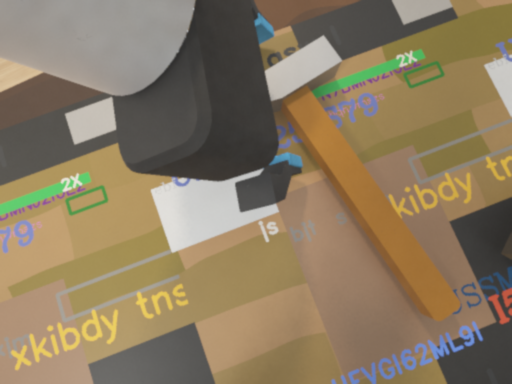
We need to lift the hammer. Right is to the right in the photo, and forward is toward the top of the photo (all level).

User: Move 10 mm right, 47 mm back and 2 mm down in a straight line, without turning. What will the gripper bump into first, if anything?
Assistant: The hammer
